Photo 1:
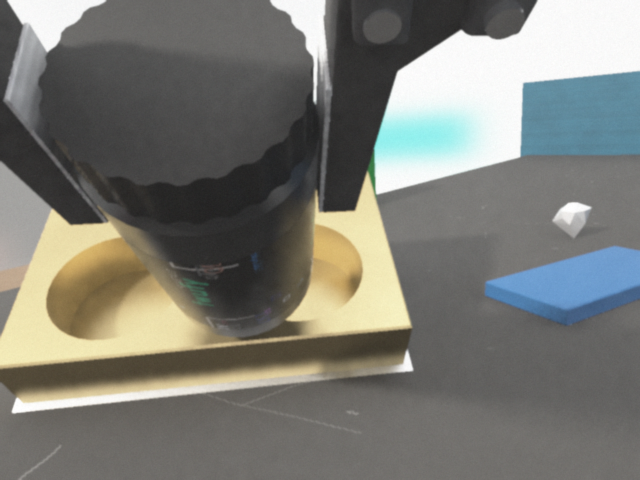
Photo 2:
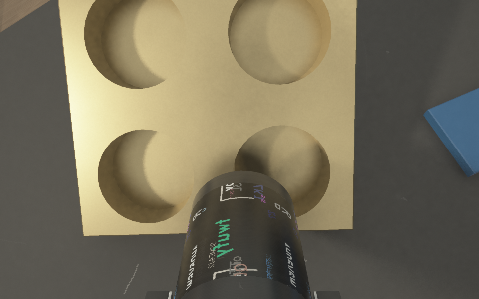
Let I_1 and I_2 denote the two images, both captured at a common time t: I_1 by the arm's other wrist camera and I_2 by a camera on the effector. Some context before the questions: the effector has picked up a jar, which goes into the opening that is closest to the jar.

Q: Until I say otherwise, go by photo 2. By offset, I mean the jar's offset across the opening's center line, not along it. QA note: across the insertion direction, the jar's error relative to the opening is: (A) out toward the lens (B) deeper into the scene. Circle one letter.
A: B

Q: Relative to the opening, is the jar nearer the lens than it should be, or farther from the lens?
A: Farther
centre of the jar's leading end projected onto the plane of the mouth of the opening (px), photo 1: (247, 300)
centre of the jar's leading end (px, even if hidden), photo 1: (241, 268)
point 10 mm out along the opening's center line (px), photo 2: (283, 178)

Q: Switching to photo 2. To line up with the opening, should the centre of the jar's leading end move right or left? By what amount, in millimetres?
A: right, 20.3 mm
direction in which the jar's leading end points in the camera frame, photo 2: [0.00, -0.47, 0.88]

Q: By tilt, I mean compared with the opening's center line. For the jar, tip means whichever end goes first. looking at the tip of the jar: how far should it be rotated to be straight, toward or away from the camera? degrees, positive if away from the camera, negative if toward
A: +18°

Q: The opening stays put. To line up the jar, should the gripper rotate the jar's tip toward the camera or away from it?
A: Rotate the tip 18° away from the camera.
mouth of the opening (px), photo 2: (281, 173)
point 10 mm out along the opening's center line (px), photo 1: (298, 249)
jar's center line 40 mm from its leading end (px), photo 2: (242, 281)
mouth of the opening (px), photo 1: (299, 267)
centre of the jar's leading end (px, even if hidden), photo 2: (242, 211)
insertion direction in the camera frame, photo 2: [0.01, -0.17, 0.99]
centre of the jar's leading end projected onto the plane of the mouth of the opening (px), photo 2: (243, 200)
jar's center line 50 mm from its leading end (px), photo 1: (216, 187)

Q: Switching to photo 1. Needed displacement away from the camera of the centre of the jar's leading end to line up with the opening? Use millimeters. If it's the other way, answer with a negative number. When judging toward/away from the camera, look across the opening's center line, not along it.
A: 12.1

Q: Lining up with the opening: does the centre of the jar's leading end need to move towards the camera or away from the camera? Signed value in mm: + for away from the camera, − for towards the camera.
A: 12.1

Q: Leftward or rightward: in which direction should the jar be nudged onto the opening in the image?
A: Rightward

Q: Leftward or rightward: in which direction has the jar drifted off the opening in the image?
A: Leftward
